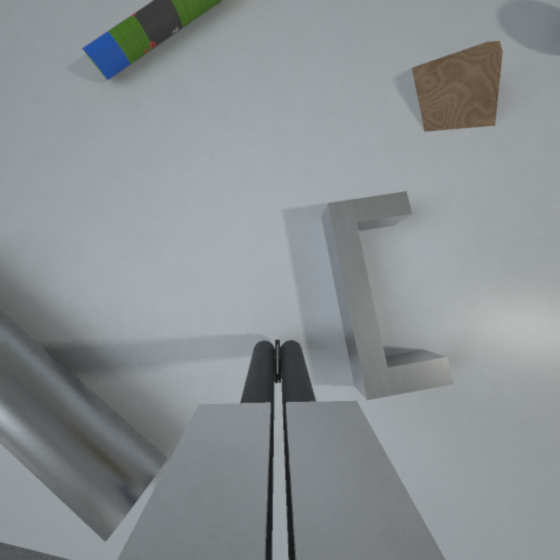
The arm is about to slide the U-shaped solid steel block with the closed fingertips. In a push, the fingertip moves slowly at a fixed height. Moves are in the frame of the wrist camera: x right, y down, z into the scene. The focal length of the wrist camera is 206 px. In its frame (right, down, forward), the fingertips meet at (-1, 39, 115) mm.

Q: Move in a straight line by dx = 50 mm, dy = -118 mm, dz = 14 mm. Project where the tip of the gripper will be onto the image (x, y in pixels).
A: (357, 154)

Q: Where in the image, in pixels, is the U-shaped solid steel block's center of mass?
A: (367, 292)

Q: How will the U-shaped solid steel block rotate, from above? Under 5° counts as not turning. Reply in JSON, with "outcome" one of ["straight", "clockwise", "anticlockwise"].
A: {"outcome": "clockwise"}

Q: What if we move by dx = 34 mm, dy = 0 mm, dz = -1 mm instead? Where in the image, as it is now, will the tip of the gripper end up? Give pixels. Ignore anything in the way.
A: (337, 350)

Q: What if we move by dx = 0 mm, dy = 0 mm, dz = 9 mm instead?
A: (277, 345)

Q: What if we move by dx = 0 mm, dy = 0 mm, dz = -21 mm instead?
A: (277, 366)
